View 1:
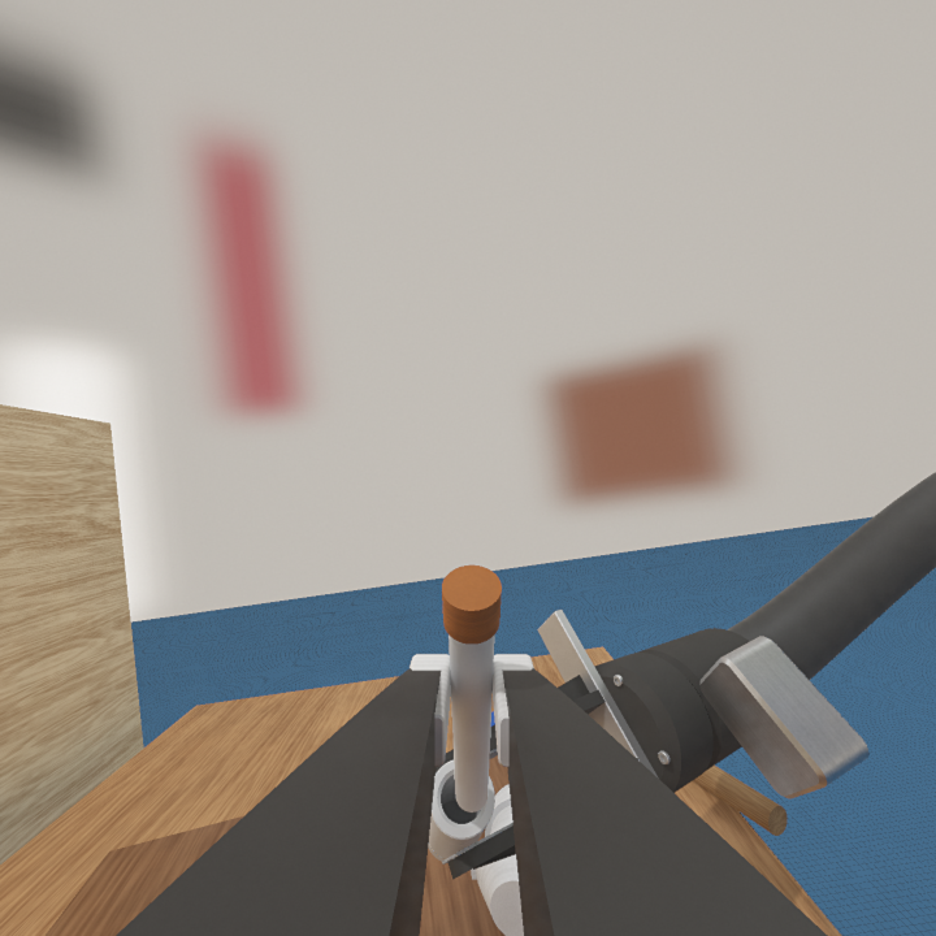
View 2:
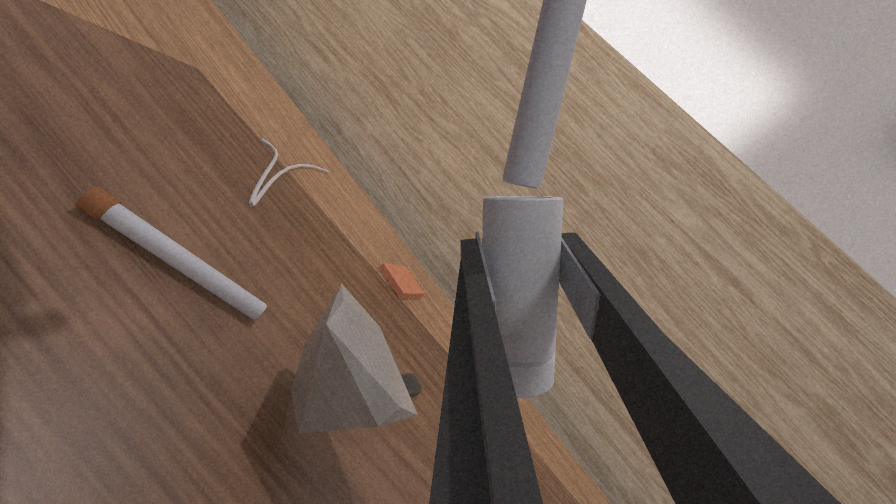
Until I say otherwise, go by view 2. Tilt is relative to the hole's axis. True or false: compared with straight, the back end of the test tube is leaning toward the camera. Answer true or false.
false
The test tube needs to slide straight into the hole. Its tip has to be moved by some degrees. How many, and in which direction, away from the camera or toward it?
3 degrees, away from the camera.
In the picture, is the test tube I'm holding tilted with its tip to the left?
Yes
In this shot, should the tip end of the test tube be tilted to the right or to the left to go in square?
It should be tilted to the right.
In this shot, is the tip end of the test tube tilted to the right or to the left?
It's tilted to the left.
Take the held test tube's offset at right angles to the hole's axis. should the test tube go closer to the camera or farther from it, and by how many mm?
farther from the camera, 2.9 mm
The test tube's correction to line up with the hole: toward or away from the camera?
Away
